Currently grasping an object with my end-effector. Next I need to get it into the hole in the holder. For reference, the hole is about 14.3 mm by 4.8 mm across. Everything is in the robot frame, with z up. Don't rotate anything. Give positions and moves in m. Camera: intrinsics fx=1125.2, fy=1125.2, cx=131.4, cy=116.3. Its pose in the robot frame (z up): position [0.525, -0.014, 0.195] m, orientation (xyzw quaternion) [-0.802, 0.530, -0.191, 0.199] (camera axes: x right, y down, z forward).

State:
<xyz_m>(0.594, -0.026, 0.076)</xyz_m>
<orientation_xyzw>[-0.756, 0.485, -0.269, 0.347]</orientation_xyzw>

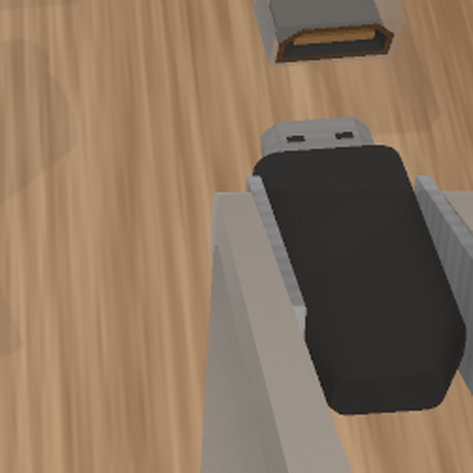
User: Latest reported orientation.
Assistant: [-0.756, 0.485, -0.269, 0.347]

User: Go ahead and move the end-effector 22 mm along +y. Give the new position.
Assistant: (0.594, -0.004, 0.076)

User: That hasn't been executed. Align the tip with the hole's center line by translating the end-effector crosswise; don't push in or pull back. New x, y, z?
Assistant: (0.597, -0.030, 0.080)
